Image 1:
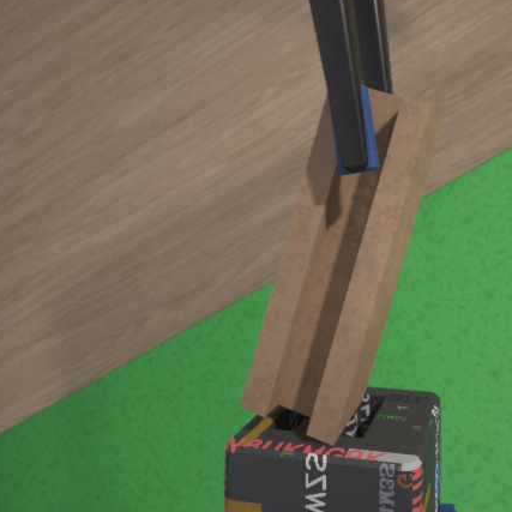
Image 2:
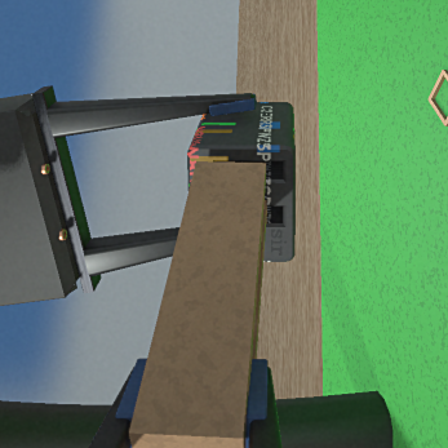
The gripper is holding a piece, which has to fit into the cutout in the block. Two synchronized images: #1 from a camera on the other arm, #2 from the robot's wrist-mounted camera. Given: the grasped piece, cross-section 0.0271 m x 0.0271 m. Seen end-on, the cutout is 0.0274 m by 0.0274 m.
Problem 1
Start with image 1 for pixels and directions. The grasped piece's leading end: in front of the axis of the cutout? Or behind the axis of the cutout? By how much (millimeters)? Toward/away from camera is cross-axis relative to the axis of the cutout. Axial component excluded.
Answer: In front, 4.4 mm

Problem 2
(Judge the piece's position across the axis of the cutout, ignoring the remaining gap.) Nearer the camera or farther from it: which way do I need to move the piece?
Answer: Farther from it.

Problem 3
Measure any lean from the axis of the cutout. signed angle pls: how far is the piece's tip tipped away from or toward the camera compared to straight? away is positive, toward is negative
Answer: +7.4°

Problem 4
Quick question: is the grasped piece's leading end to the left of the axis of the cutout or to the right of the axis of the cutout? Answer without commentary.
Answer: Left

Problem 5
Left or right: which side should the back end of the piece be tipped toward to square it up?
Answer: Left

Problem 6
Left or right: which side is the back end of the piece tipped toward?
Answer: Right

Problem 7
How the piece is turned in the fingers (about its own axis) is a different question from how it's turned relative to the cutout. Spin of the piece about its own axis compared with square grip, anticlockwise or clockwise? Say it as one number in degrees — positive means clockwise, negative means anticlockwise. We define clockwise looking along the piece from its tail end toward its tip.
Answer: -0.5

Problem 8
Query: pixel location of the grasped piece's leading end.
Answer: [306, 402]

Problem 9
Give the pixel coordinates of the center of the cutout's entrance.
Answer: [329, 408]

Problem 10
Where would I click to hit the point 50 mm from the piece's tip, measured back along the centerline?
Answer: [353, 235]

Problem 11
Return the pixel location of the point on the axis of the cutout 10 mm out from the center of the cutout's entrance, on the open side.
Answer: [330, 374]

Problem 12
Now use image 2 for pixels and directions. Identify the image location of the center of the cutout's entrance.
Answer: [249, 193]

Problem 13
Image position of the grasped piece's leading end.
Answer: [232, 188]

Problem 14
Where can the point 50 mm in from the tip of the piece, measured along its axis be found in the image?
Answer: [214, 308]

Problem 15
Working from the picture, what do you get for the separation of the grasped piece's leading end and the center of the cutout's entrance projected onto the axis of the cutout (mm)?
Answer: 4.3 mm

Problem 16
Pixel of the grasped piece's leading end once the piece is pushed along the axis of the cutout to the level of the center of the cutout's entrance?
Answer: [233, 182]

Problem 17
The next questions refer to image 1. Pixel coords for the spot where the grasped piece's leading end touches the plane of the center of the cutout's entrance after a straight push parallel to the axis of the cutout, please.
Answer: [306, 417]
